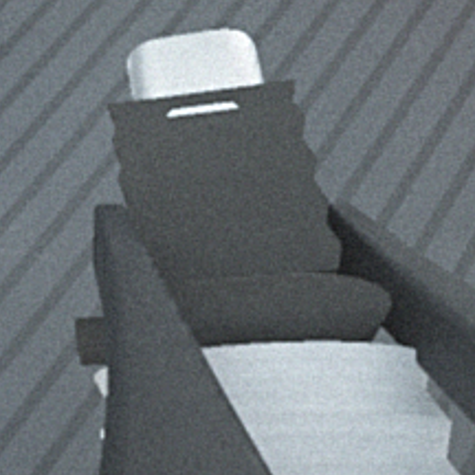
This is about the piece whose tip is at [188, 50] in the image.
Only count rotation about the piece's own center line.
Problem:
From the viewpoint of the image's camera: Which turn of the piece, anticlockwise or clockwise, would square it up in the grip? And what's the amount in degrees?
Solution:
clockwise, 18°
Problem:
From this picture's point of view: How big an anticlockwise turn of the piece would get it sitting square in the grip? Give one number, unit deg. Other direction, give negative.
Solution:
-18
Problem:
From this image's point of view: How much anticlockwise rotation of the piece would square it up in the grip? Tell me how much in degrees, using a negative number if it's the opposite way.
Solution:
-18
